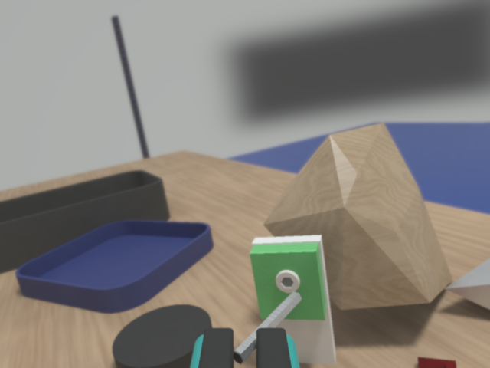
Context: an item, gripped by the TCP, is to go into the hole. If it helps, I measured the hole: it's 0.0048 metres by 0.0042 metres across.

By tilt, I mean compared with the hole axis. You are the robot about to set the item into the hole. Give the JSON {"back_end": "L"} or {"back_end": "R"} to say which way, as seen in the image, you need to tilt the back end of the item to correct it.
{"back_end": "R"}
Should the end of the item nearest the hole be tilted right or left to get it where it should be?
left
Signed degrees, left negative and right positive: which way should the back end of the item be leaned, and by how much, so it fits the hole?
+19°
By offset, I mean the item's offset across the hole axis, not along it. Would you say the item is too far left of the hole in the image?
No
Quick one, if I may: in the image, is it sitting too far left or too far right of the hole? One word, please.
right
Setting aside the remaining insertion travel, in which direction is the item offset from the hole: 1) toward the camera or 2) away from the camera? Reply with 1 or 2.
1
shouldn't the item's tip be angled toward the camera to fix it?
no
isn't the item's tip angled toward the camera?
yes
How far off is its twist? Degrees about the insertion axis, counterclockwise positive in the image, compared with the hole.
-9
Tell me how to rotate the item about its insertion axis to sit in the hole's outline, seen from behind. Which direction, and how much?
Counterclockwise, 9 degrees
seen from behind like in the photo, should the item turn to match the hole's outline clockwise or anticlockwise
anticlockwise
